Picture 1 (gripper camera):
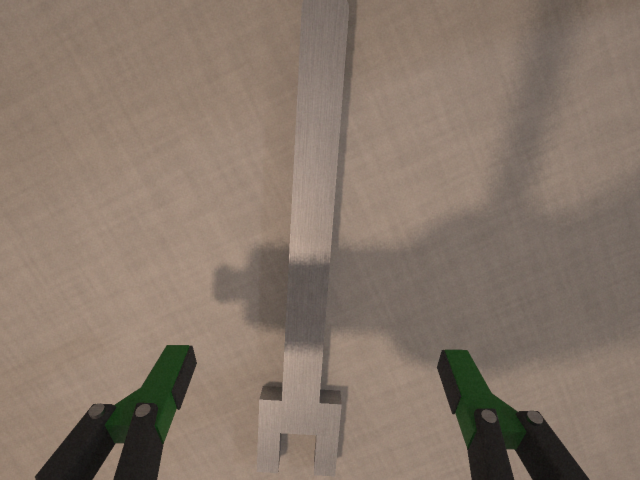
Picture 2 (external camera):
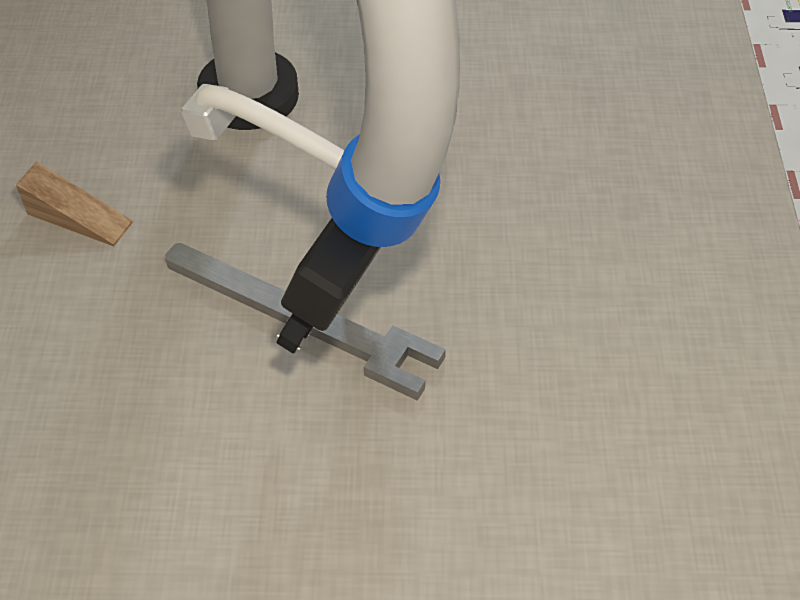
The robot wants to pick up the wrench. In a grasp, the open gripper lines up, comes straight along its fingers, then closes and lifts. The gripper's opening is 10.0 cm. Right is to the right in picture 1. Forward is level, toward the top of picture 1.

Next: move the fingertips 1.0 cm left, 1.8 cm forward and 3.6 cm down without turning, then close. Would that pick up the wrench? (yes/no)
yes
